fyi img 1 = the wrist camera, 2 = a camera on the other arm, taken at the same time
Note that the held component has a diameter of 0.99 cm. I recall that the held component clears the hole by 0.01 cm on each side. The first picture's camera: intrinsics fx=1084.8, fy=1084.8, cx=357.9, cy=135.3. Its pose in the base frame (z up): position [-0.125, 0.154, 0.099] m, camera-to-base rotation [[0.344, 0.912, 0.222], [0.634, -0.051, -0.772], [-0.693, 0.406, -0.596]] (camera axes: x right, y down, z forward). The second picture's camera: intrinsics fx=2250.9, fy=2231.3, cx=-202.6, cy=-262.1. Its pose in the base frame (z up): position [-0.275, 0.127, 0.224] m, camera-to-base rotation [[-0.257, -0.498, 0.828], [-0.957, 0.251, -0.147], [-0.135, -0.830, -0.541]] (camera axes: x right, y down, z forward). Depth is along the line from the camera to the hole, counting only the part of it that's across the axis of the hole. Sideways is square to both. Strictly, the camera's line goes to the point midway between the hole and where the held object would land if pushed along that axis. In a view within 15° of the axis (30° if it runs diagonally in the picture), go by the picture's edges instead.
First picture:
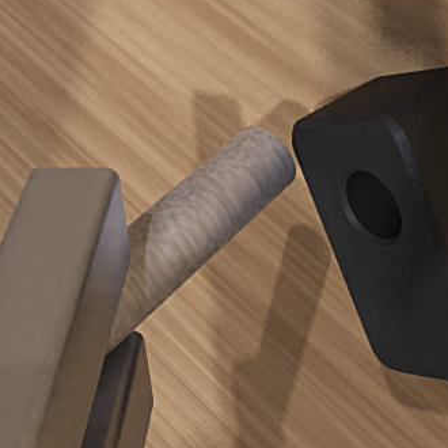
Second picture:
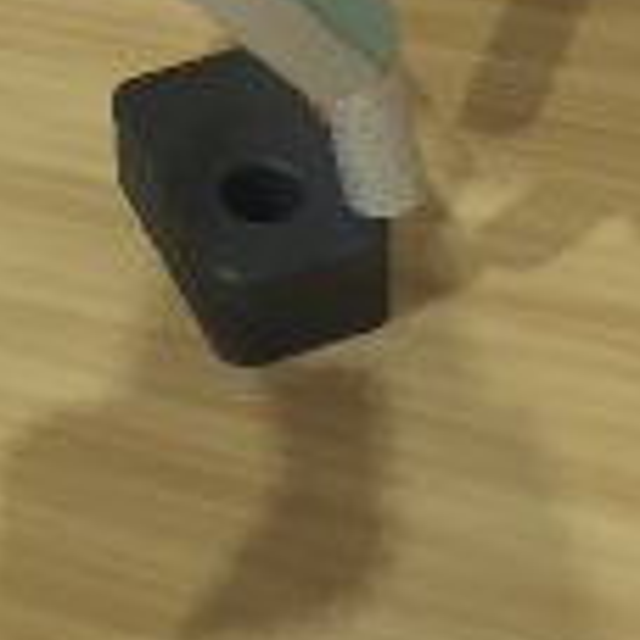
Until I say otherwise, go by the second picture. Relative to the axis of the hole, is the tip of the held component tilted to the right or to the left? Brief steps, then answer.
Tip at [385, 191]
10 mm back along its center line: [373, 126]
If it were straight, that would be at [385, 131]
The difference has a component of 12.6 px to the left
At about 8.64 px/mm, that's 12.6 / 8.64 = 1.5 mm
Its tail end leans asin(1.5 / 10) = 9° that way, so its tip points to the right
Answer: right
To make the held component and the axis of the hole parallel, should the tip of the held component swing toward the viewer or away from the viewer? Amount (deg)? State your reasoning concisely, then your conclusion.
Tip at [385, 191]
10 mm back along its center line: [373, 126]
If it were straight, that would be at [385, 131]
The difference has a component of 6.2 px away from the viewer
At about 5.81 px/mm, that's 6.2 / 5.81 = 1.1 mm
Its tail end leans asin(1.1 / 10) = 6° that way, so its tip points toward the viewer
Answer: away, 6°
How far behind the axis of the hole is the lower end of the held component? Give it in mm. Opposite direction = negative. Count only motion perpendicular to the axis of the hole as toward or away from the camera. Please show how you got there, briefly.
The second picture: tip at [385, 191], hole at [261, 190]
The first picture: tip at [267, 156], hole at [369, 207]
Let g be the gap along the axis, d the offset away from the second picture's camera, and s the offset to the right in the second picture
s ≈ 14.9 mm
In the second picture it looks 0.0 mm out along the axis: 0.71 g + 0.71 d - 0.03 s = 0.0
In the first picture it looks -13.4 mm across the axis (down is positive): 0.7 d - 0.72 s = -13.4
Solving: g = 4.4 mm, d = -3.8 mm
Answer: -3.8
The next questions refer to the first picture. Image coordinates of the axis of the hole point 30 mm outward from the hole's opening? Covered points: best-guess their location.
[191, 323]
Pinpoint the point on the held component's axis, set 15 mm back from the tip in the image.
[193, 221]
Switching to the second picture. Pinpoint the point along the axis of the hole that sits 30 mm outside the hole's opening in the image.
[256, 9]
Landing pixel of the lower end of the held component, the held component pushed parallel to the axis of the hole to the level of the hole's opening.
[385, 217]
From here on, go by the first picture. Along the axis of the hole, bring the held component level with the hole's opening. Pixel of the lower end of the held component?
[290, 143]
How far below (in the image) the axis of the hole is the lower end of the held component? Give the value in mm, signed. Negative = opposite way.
-13.0
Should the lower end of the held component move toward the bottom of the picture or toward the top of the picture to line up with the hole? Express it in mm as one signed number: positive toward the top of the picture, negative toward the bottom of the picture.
-13.0
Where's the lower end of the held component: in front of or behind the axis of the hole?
behind
